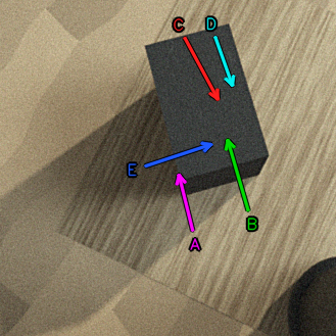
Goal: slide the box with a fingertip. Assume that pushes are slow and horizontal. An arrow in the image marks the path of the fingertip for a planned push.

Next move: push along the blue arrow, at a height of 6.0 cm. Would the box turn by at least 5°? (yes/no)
yes
